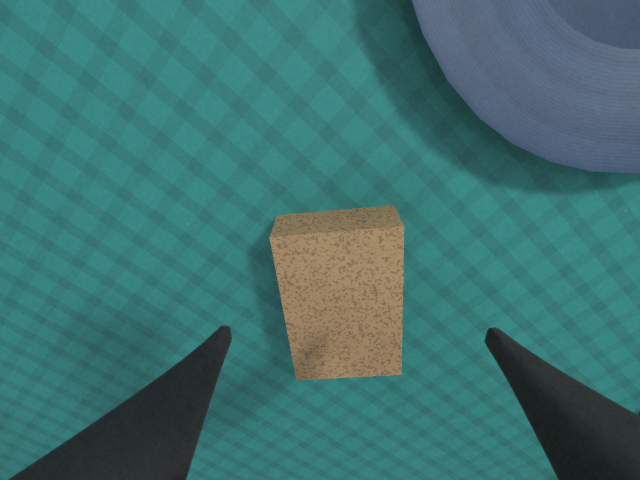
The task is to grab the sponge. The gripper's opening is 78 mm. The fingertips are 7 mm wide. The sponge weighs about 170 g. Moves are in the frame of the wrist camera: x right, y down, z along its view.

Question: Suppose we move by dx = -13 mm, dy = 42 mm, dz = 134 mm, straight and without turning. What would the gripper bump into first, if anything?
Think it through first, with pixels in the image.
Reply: Path of the gripper's tip: (357, 333) to (317, 339)
Height above the table: 102 mm to 2 mm
After 103 mm, a finger hits the sponge at (390, 342).
Answer: The sponge

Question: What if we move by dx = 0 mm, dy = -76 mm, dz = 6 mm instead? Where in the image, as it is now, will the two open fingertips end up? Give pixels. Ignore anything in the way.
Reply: (235, 93) and (477, 92)

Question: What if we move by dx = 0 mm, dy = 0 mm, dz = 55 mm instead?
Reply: (262, 300) and (427, 301)
